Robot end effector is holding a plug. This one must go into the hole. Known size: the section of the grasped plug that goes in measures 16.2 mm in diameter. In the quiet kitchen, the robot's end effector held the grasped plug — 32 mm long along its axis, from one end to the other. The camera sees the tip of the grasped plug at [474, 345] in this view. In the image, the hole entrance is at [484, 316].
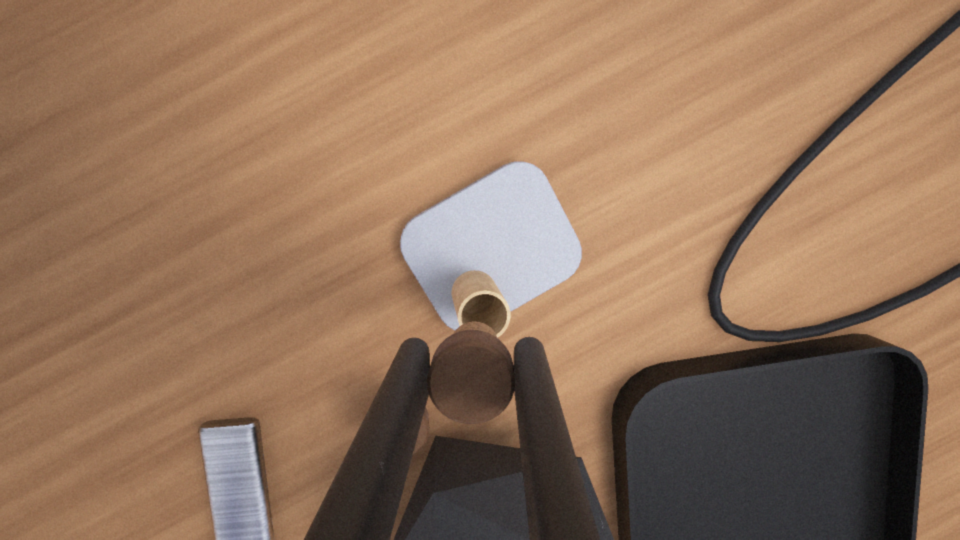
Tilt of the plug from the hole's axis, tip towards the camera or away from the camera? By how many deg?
Away, 4°

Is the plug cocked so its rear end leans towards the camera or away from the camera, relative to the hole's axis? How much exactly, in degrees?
Towards, 4°

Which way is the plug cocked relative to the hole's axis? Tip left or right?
Right
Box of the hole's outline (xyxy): [461, 294, 507, 338]
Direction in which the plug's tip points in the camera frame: [0.02, -0.19, 0.98]
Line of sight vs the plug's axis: 19°
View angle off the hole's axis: 19°
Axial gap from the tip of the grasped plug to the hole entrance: 26.0 mm
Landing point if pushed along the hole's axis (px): [466, 319]
